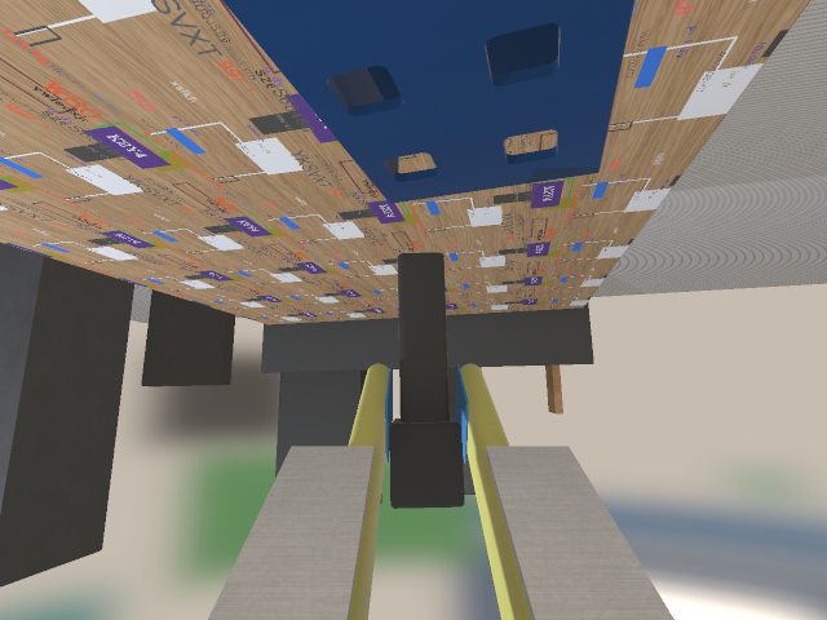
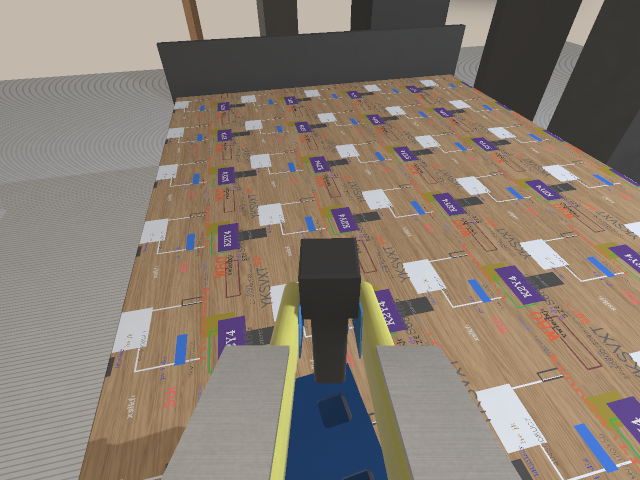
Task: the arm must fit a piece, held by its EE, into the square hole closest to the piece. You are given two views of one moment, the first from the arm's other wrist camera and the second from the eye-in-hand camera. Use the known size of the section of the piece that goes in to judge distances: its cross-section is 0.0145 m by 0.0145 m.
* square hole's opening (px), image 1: (411, 168)
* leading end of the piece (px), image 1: (420, 259)
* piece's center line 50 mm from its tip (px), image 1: (424, 418)
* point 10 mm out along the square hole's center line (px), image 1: (412, 197)
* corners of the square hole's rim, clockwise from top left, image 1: (381, 160), (428, 151), (440, 175), (397, 182)
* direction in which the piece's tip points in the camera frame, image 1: [-0.02, -0.99, 0.16]
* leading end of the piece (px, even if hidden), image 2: (329, 369)
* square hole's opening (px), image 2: (334, 409)
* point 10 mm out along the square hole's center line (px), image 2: (334, 401)
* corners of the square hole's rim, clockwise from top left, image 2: (316, 399), (343, 391), (353, 419), (324, 429)
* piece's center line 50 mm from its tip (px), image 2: (329, 300)
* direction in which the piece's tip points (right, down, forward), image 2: [0.02, 0.77, 0.63]
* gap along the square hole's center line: 27.9 mm
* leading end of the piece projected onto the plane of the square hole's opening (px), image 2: (329, 395)
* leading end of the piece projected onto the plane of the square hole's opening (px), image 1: (419, 179)
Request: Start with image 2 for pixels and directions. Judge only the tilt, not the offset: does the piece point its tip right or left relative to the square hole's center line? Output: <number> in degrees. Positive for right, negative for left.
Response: 1
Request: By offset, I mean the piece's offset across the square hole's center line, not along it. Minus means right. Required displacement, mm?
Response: -2.8 mm
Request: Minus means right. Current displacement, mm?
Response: 2.8 mm
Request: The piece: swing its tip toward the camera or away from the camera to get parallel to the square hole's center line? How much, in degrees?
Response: away, 2°
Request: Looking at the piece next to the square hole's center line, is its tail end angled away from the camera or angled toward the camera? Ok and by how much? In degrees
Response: away, 2°
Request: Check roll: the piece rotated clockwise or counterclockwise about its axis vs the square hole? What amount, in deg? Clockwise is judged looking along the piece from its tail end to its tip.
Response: clockwise, 17°
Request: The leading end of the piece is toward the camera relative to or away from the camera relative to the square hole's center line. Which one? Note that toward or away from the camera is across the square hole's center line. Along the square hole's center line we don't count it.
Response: away
